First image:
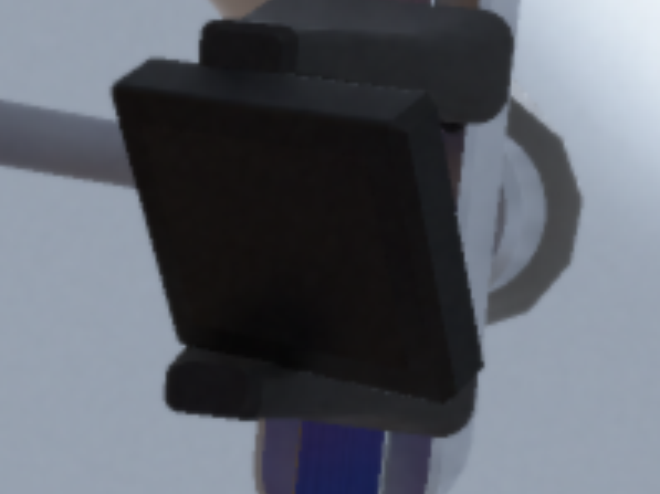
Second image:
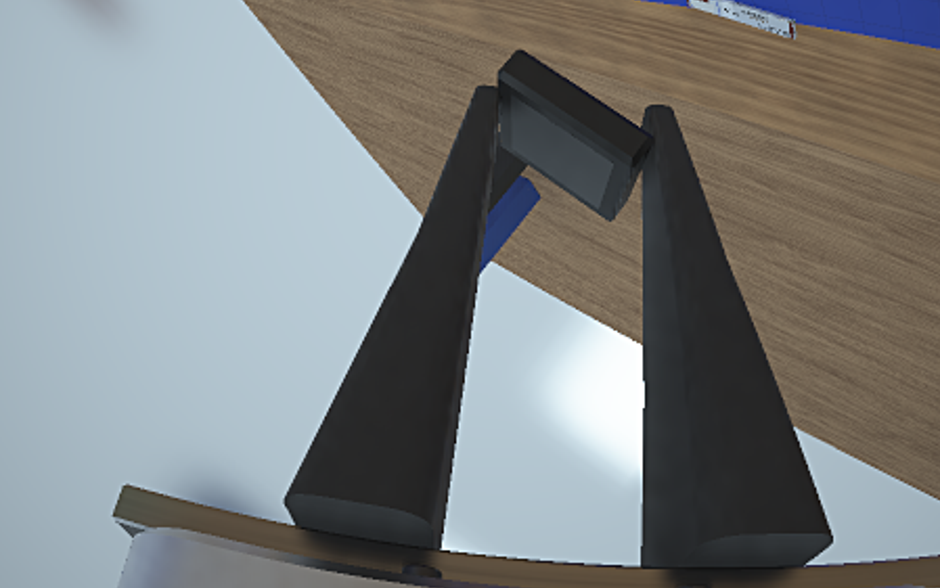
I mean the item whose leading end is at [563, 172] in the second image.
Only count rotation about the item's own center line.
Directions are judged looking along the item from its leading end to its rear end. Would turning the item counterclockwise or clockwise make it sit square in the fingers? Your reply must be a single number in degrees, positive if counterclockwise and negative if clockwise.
-31

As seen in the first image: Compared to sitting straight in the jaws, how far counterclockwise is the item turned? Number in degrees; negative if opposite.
31

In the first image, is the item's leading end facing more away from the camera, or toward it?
Toward
